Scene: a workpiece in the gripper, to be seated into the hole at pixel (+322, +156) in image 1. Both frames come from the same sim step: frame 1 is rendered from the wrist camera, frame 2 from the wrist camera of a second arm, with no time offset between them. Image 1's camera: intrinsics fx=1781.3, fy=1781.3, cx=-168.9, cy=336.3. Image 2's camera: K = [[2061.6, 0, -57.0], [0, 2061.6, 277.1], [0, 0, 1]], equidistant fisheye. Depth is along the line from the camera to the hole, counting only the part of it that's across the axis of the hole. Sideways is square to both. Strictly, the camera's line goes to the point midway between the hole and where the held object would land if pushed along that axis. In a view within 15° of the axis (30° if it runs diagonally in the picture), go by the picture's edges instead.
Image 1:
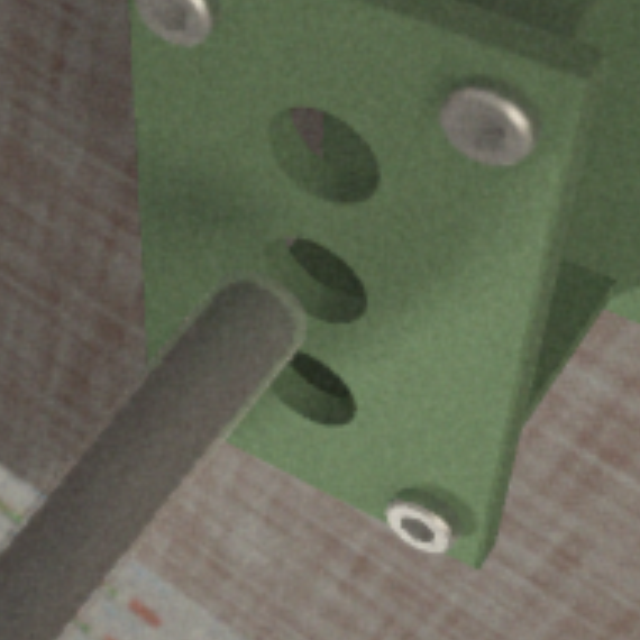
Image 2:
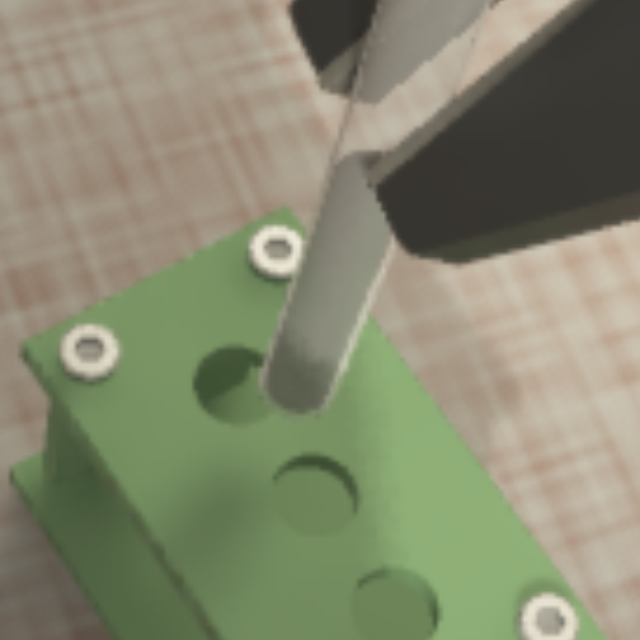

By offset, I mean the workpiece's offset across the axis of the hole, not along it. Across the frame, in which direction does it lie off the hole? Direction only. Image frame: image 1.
right
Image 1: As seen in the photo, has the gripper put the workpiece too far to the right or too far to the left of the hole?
It has put it too far to the right.
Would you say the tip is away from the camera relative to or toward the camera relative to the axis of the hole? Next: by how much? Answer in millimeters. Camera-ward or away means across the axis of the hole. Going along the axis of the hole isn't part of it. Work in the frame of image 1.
Away, 6 mm
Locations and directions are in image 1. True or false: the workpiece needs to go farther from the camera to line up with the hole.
False
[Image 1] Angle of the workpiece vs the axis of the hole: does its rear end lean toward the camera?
No
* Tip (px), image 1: (266, 303)
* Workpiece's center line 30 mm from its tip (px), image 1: (42, 578)
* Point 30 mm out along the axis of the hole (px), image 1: (108, 418)
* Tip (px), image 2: (295, 389)
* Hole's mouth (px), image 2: (237, 385)
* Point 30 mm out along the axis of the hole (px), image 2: (277, 250)
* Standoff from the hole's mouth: 10 mm
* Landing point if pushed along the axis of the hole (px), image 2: (281, 429)
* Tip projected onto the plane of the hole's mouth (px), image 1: (331, 220)
